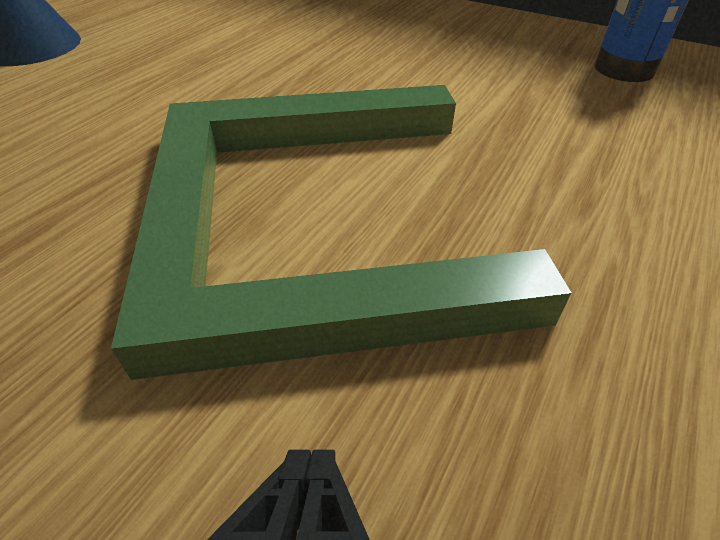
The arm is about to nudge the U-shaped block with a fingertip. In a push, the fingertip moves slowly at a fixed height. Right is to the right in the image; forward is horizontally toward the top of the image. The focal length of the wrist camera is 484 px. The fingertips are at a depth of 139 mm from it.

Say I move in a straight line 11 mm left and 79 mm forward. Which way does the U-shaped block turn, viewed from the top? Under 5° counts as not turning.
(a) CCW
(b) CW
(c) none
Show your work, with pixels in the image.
The push goes from (311, 472) to (297, 273).
In the image, it goes mostly up.
The center of mass is at (288, 198). Projected to the push's height, it's at (287, 193).
The push's line passes through the center of mass.
Pushing up, through the center of mass, slides it with almost no turn.
Answer: c

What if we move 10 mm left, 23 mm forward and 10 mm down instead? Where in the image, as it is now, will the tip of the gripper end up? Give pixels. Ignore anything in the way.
(287, 413)

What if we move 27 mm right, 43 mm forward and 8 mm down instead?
(396, 360)

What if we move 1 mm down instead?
(311, 473)

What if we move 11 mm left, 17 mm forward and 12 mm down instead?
(285, 433)

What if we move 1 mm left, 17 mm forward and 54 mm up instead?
(297, 306)
